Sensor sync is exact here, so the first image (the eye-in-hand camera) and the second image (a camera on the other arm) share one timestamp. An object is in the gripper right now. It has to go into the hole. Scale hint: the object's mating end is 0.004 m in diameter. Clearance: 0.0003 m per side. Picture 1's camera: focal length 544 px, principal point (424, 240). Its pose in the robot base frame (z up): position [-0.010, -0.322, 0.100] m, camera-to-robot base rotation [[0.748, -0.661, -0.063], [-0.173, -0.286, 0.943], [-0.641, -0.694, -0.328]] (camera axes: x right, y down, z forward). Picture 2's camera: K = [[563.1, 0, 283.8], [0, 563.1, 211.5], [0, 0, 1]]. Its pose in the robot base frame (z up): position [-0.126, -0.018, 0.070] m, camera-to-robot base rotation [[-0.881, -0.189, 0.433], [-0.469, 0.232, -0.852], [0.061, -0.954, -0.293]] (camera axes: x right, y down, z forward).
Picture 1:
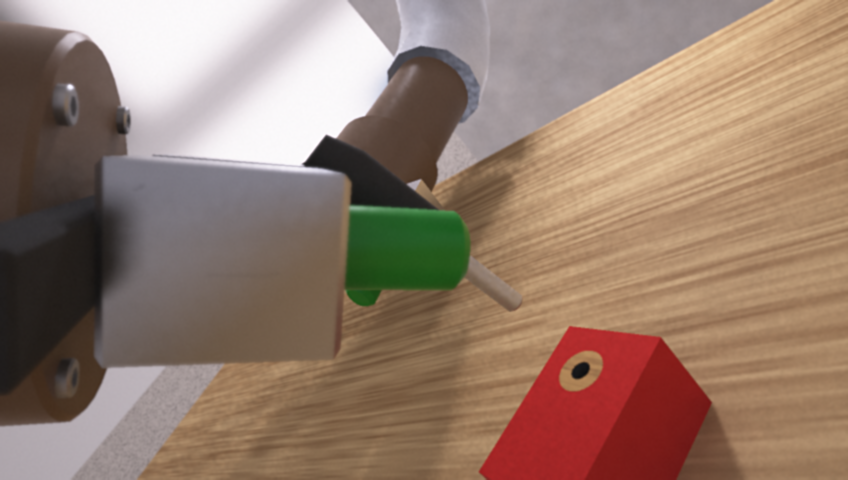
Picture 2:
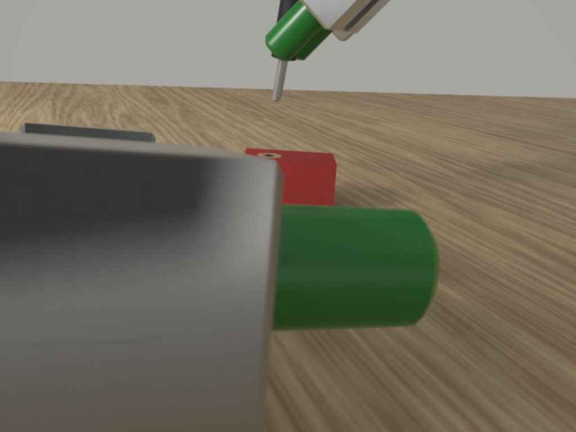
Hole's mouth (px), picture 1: (580, 370)
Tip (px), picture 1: (517, 304)
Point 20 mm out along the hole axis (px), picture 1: (525, 309)
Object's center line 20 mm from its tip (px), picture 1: (438, 244)
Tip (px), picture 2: (276, 100)
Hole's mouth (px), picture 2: (269, 155)
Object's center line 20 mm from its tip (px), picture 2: (284, 52)
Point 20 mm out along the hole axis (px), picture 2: (271, 108)
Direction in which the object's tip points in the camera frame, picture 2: [-0.17, 0.89, 0.43]
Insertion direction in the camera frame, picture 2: [-0.06, 0.95, 0.29]
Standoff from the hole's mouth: 23.2 mm
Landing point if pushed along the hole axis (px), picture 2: (273, 155)
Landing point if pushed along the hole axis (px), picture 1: (582, 377)

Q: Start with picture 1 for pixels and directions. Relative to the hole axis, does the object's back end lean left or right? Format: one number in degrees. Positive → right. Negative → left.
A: -10

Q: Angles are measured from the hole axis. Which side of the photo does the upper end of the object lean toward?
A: The left.

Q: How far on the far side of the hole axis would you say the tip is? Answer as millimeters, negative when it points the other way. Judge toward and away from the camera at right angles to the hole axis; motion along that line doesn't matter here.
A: -2.0

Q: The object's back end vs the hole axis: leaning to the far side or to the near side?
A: Far side

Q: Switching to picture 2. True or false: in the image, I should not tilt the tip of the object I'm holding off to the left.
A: True

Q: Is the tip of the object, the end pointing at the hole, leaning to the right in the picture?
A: No
